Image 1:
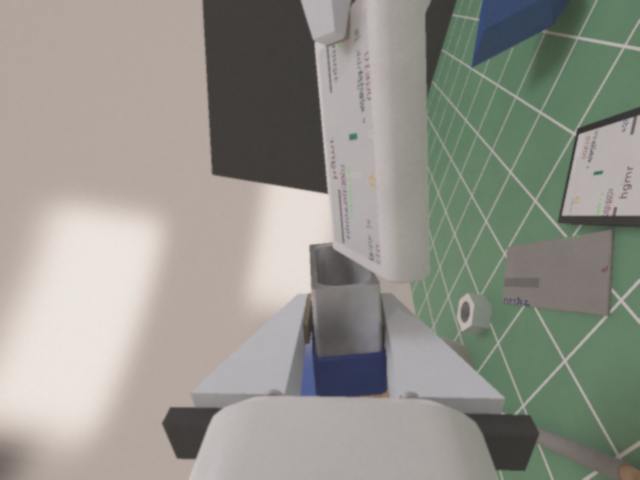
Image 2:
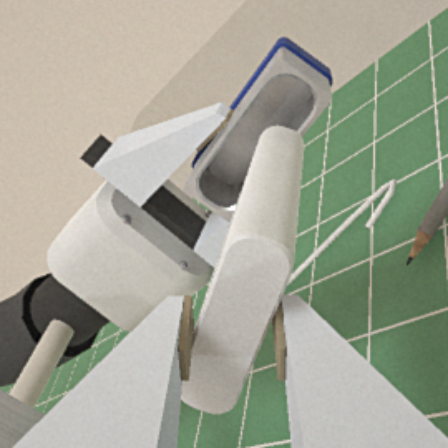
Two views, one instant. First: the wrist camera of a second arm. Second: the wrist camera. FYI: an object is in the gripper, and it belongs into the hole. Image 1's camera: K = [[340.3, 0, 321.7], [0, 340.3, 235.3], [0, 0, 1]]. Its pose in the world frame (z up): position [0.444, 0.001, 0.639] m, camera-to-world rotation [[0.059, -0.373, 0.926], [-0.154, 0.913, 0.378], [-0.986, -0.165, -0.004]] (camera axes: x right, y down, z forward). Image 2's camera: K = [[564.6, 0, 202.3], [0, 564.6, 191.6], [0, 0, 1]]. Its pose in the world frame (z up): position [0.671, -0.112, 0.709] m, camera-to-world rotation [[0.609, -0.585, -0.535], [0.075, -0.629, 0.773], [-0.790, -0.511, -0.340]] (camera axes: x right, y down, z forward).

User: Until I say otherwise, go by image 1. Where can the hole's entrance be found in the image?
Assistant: (337, 260)
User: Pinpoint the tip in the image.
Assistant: (374, 259)
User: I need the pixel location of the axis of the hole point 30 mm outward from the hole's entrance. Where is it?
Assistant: (333, 191)
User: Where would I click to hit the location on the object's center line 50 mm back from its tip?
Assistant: (366, 129)
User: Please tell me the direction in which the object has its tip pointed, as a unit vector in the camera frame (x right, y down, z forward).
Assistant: [0.09, 0.97, 0.24]
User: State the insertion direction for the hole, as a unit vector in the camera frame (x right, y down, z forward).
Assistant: [0.07, 0.97, 0.22]
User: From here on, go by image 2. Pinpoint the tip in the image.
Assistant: (262, 194)
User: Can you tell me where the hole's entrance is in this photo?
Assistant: (253, 146)
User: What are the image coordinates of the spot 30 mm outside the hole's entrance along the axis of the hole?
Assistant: (246, 175)
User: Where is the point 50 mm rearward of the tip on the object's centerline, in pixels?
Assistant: (247, 259)
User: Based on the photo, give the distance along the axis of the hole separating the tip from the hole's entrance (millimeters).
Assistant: 3 mm
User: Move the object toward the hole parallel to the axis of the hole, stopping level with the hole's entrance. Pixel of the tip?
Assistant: (263, 191)
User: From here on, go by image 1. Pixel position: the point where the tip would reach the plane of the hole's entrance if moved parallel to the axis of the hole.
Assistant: (374, 266)
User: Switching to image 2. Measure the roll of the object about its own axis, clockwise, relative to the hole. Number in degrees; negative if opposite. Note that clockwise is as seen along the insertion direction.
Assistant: -18
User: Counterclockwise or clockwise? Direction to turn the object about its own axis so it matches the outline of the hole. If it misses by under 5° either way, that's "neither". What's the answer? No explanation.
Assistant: clockwise
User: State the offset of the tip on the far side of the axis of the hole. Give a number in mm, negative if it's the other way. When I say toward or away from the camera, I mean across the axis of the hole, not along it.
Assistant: 17
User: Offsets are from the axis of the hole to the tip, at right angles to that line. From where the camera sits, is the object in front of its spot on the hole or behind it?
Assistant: behind
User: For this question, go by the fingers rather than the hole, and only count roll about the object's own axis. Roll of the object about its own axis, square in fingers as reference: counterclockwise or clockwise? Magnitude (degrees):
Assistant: clockwise, 19°
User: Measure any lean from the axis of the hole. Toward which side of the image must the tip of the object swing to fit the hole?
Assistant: Left
